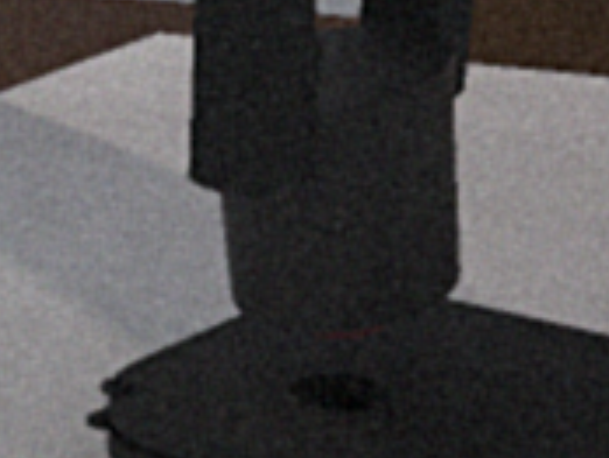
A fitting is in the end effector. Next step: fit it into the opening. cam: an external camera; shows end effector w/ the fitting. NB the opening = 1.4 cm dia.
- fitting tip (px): (346, 319)
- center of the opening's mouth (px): (340, 391)
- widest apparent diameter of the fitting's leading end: 88 px
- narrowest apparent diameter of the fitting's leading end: 38 px
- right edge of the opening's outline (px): (393, 395)
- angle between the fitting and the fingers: 9.4°
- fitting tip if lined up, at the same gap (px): (347, 319)
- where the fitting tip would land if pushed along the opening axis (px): (340, 391)
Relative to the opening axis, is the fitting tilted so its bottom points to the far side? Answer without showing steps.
yes
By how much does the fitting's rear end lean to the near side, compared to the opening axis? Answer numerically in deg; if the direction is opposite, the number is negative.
7.7
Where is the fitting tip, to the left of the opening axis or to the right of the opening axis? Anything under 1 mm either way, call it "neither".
neither
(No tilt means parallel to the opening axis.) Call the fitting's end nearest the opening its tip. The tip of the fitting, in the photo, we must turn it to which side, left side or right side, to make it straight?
left
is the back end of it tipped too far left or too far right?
left
